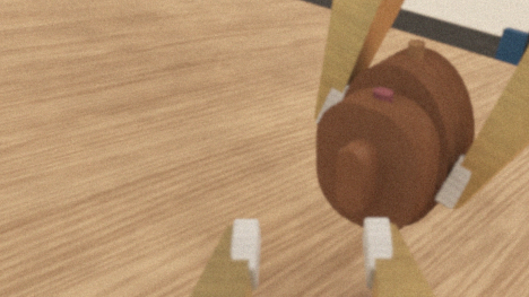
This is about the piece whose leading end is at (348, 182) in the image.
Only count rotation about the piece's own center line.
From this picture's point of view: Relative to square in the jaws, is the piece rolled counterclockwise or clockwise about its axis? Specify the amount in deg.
counterclockwise, 14°

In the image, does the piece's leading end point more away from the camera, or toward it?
toward

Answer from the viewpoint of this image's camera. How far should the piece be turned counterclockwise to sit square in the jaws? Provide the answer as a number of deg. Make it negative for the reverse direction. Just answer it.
-14

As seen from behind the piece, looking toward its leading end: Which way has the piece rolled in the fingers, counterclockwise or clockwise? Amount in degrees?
clockwise, 14°
